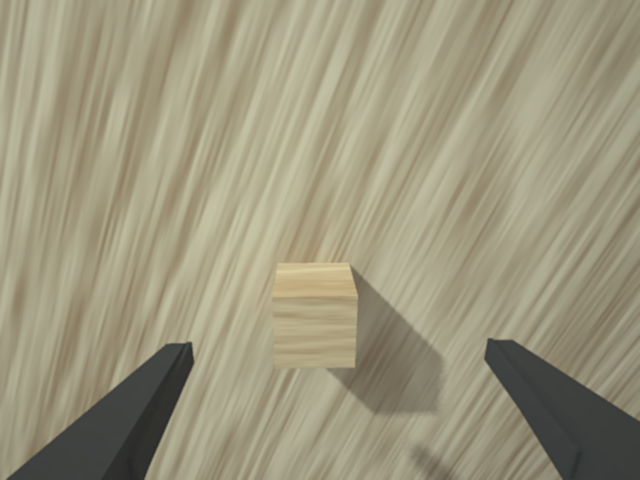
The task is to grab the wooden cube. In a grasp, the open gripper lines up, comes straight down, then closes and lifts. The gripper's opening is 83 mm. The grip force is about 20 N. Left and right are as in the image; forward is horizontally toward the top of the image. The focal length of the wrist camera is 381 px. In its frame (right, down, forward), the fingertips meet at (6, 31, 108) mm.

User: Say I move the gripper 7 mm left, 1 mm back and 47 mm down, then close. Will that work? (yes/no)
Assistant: yes

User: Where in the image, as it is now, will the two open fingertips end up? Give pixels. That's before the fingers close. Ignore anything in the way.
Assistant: (208, 283) and (416, 281)

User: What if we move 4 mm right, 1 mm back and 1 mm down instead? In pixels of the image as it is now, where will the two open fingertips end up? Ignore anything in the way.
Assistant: (209, 352) and (497, 349)

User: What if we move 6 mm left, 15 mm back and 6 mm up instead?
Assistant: (169, 413) and (464, 407)

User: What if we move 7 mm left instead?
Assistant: (169, 352) and (461, 348)

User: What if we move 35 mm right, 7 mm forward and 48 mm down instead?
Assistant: (315, 260) and (520, 259)
